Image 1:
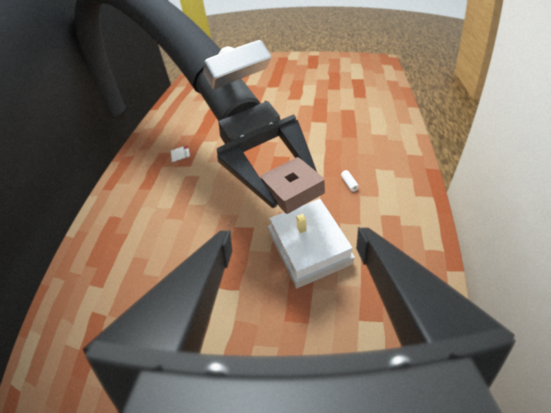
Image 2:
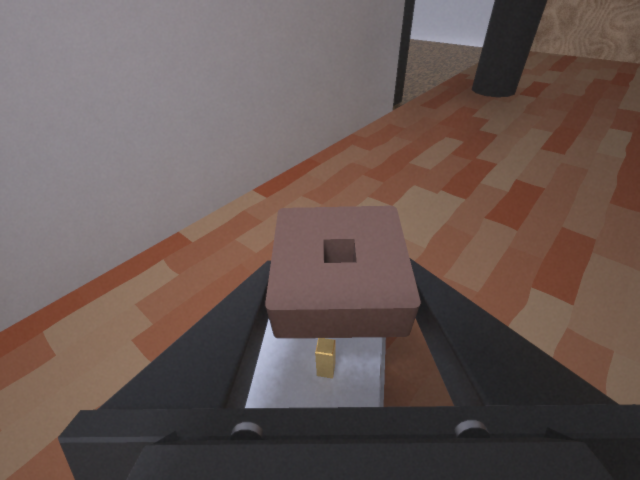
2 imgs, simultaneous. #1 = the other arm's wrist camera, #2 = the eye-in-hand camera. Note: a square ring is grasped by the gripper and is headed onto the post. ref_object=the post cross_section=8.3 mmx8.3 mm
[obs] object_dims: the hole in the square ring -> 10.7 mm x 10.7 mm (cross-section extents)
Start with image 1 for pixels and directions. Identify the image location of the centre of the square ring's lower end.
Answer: [293, 190]

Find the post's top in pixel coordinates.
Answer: [301, 217]

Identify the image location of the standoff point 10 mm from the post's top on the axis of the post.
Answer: [300, 211]

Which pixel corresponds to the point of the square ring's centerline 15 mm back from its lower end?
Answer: [291, 179]

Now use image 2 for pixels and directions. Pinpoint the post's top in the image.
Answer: [325, 345]

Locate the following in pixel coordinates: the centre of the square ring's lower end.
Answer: [338, 281]

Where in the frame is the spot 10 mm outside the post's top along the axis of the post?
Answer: [325, 333]

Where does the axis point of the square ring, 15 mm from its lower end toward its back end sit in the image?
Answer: [339, 255]

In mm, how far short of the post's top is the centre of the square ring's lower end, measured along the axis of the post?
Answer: 45.7 mm

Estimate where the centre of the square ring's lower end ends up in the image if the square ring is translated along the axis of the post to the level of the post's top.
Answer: [338, 346]

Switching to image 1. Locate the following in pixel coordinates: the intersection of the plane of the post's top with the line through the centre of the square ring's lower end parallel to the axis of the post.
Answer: [296, 219]

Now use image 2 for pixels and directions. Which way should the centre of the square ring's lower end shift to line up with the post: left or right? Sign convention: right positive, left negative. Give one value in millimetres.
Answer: -5.9

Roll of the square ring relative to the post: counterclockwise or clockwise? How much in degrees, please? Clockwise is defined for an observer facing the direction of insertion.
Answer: Counterclockwise, 10 deg

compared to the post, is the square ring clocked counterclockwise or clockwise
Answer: counterclockwise

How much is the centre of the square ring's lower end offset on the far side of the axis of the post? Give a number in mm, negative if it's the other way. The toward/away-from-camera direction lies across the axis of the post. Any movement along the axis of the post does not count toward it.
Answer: -0.6

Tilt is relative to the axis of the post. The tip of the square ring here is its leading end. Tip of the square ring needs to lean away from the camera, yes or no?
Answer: No

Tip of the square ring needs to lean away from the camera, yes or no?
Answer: No

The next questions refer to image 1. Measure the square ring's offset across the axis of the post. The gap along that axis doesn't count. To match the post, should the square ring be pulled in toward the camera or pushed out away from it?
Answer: Pushed out

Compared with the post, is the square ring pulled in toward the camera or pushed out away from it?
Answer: Pulled in

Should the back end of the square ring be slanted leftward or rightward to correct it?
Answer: It should be slanted rightward.
